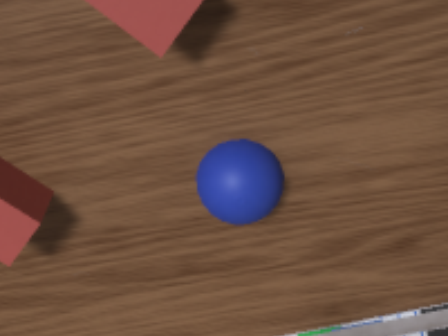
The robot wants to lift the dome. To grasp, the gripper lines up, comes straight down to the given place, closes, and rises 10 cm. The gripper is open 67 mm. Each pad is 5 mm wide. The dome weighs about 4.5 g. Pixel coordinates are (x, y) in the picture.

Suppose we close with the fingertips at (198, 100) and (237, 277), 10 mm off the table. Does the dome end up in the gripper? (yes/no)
no
